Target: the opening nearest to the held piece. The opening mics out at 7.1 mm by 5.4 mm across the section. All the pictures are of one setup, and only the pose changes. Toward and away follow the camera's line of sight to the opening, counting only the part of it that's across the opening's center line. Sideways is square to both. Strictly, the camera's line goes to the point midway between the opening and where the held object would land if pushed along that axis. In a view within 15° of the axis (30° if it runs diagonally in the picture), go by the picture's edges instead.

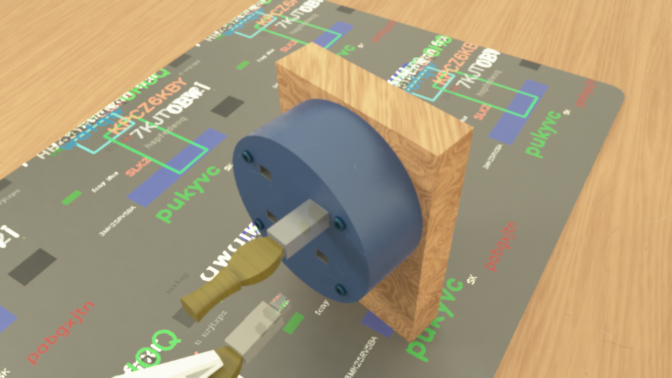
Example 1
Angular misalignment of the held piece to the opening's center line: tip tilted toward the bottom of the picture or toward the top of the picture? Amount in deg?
up, 7.0 degrees
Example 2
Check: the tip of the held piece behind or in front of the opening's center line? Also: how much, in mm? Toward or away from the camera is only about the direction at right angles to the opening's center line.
behind, 9 mm
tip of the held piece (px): [285, 299]
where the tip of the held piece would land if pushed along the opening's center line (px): [321, 269]
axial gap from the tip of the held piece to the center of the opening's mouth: 22 mm

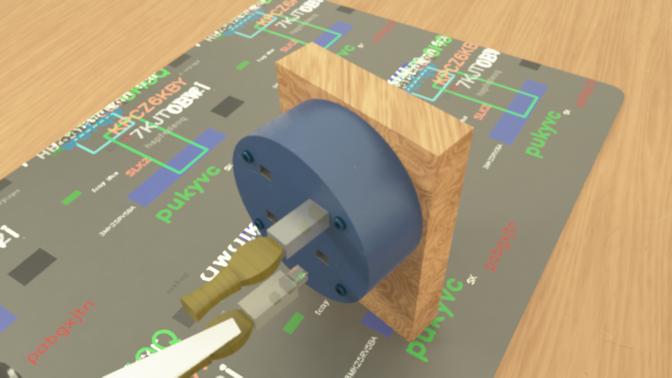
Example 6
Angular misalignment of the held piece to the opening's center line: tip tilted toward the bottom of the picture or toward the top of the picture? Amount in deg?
0.0 degrees
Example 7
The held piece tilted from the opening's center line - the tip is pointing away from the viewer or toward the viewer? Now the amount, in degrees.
0.0 degrees
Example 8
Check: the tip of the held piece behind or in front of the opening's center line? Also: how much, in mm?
0 mm
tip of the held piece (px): [302, 271]
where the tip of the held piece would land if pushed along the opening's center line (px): [321, 256]
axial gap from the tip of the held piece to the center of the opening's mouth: 11 mm

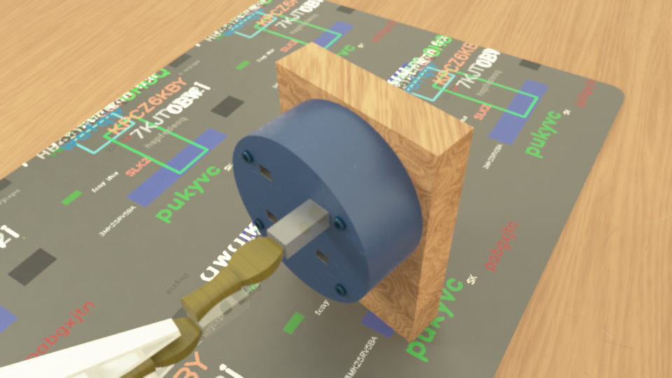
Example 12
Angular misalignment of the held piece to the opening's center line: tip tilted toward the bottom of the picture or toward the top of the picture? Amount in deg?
down, 2.4 degrees
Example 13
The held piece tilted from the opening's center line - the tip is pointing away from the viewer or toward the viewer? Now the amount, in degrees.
away, 4.3 degrees
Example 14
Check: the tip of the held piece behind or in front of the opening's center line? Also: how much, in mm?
behind, 6 mm
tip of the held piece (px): [256, 282]
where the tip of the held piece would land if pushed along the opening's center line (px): [305, 244]
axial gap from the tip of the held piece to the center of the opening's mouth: 28 mm

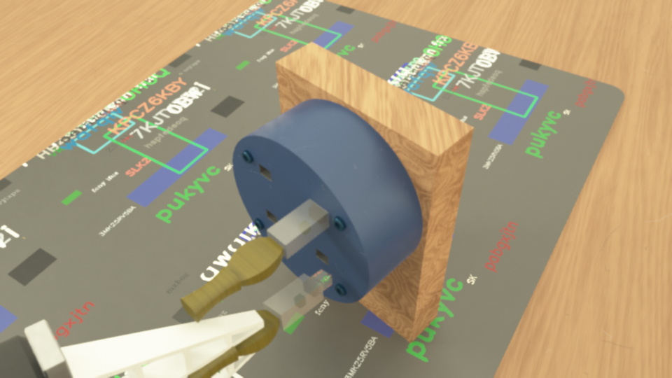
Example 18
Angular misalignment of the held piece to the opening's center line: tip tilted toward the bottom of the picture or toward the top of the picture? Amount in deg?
down, 2.9 degrees
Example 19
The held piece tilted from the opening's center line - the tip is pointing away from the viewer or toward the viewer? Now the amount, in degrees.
away, 7.1 degrees
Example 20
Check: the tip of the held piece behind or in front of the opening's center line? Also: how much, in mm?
in front, 3 mm
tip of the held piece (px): [327, 276]
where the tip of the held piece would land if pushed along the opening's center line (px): [335, 269]
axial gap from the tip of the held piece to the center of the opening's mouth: 5 mm

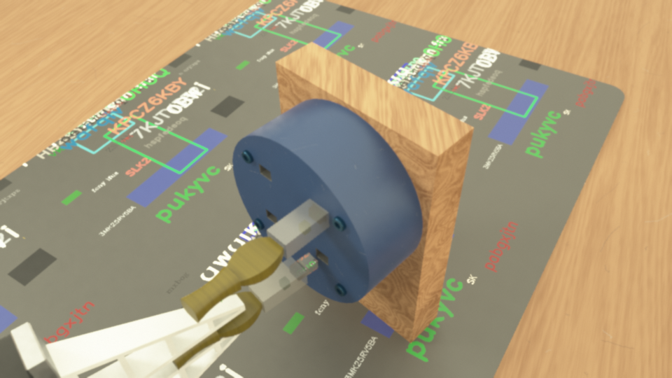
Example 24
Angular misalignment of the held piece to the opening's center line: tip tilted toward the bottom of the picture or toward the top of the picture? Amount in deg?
down, 3.9 degrees
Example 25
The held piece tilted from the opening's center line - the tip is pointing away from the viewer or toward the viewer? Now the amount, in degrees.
toward, 2.6 degrees
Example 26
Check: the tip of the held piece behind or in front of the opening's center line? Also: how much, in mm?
behind, 5 mm
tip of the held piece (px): [313, 260]
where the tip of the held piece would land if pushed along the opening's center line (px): [317, 257]
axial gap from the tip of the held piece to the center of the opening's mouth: 2 mm
